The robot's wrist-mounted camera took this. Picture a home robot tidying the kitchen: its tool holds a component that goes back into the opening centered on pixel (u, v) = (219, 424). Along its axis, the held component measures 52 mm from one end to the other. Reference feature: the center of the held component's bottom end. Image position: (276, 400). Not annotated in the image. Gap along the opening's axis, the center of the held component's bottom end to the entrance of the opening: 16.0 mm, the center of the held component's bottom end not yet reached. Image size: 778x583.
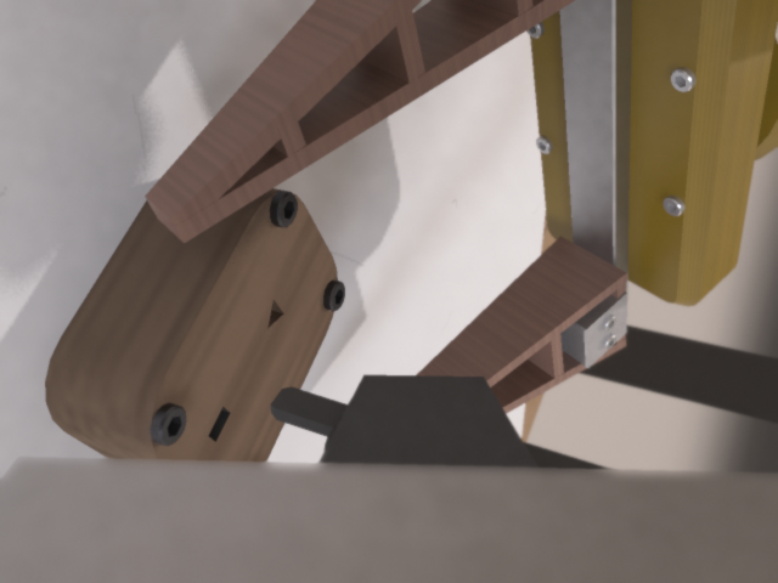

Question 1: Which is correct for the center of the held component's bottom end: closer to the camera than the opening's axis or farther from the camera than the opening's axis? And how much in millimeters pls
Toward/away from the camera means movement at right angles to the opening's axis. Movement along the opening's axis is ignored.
closer, 14 mm
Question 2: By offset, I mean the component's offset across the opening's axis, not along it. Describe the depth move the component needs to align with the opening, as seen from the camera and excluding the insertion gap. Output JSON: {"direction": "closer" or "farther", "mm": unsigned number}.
{"direction": "farther", "mm": 14}
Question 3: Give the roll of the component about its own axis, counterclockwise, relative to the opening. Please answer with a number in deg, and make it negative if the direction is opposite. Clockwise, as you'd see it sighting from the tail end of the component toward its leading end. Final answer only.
-25.0
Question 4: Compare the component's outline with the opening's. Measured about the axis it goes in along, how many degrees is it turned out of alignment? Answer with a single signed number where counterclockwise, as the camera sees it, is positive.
-25.0 degrees
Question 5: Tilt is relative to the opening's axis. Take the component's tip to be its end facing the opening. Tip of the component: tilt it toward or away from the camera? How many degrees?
Away, 6.2°
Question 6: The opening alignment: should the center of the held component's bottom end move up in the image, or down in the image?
down
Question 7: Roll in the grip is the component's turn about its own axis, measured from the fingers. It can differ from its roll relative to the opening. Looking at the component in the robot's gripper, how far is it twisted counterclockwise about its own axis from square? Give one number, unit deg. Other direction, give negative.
+12.4
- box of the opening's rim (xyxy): [208, 406, 230, 442]
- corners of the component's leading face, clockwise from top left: (281, 388), (282, 396), (271, 413), (270, 404)
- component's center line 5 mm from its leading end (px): (307, 410)
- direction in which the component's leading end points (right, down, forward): [-0.93, -0.25, 0.28]
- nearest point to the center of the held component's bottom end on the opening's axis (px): (301, 452)
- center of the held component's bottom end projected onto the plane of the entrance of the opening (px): (187, 372)
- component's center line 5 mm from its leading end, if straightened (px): (306, 409)
